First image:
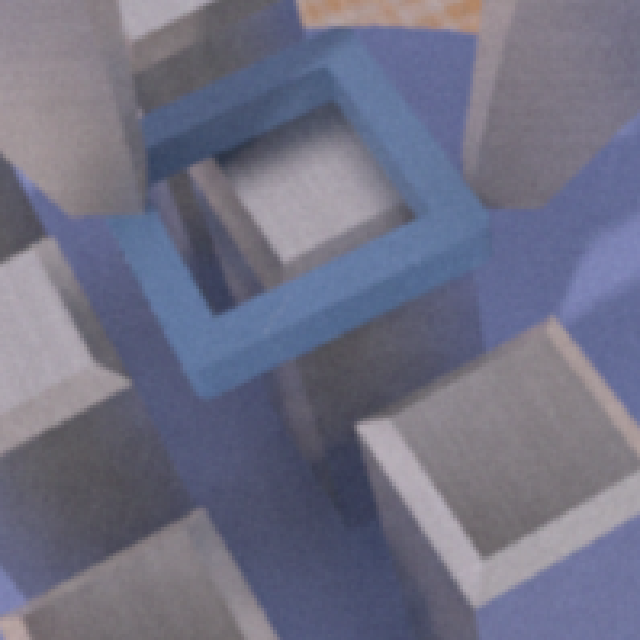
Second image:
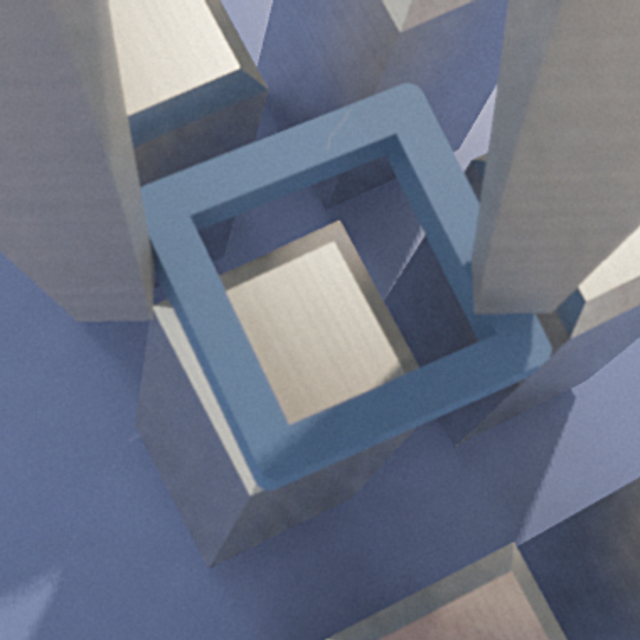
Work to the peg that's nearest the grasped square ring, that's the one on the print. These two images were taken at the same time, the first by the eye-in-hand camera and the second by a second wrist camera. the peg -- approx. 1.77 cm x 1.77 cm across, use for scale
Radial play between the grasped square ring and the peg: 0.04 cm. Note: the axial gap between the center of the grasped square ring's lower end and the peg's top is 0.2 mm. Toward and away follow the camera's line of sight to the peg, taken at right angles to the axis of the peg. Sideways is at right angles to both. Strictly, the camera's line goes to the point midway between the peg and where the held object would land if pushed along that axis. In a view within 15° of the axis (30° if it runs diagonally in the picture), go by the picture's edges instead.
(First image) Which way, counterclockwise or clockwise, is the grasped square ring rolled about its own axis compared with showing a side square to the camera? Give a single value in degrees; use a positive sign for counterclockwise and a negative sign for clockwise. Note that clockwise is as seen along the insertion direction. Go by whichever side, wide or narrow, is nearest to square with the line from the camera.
+12.3
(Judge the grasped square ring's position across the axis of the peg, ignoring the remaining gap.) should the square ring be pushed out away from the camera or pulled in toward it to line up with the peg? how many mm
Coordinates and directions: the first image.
pushed out away from the camera, 4 mm
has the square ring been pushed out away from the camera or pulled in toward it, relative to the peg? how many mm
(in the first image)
pulled in toward the camera, 4 mm
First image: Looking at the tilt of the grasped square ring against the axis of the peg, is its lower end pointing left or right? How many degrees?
0.0°
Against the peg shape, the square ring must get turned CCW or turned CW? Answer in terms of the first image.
CCW
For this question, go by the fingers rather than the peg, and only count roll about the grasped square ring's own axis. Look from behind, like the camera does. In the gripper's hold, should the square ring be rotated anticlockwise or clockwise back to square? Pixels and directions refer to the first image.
It should be rotated clockwise by 24.8 degrees.
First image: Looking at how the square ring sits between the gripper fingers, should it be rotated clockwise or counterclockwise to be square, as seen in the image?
Clockwise
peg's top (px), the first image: [318, 169]
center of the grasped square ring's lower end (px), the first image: [283, 217]
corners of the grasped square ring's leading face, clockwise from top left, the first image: [86, 182], [352, 56], [499, 258], [202, 405]
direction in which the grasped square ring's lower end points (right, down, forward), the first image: [0.18, 0.52, 0.84]
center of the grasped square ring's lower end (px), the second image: [335, 293]
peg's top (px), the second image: [299, 348]
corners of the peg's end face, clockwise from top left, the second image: [186, 309], [333, 241], [411, 386], [264, 458]
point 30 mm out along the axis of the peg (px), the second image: [366, 211]
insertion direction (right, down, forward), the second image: [-0.12, 0.20, 0.97]
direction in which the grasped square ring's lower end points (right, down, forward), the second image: [-0.12, 0.20, 0.97]
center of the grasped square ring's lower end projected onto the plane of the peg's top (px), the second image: [334, 293]
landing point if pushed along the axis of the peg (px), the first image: [283, 218]
